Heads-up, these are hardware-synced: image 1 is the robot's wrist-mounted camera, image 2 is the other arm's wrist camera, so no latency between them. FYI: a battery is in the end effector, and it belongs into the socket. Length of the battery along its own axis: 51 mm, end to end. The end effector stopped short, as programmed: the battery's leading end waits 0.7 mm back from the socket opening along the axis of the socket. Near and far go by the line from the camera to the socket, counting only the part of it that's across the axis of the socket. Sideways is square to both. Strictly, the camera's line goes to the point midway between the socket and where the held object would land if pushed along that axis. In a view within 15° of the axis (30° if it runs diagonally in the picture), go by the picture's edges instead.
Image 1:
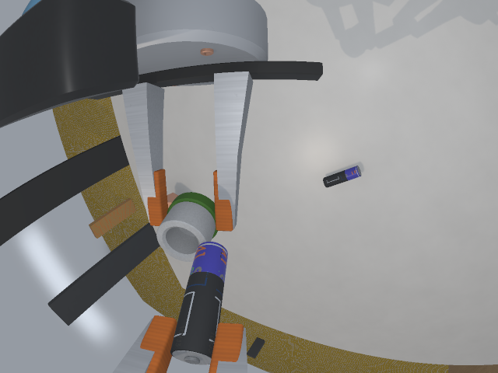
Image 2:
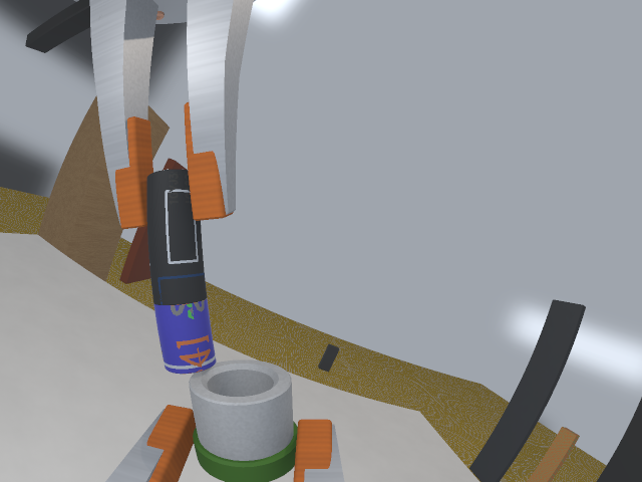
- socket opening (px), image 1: (181, 243)
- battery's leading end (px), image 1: (212, 252)
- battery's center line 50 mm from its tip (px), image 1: (192, 358)
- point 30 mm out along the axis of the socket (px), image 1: (155, 293)
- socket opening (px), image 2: (239, 378)
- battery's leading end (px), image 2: (190, 364)
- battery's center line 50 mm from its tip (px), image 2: (173, 176)
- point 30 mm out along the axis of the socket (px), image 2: (234, 256)
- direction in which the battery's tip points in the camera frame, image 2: [0.09, 1.00, -0.03]
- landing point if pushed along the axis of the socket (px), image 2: (190, 367)
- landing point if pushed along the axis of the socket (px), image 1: (212, 251)
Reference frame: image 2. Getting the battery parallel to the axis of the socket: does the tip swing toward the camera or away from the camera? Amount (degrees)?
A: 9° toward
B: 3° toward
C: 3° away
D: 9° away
C
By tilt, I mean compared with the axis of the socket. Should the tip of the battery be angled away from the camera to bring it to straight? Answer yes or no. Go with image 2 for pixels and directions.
yes
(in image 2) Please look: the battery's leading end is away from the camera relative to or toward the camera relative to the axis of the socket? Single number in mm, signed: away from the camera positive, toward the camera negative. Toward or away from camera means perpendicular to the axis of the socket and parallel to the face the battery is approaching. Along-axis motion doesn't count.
9
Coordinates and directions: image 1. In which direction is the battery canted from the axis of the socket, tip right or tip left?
left
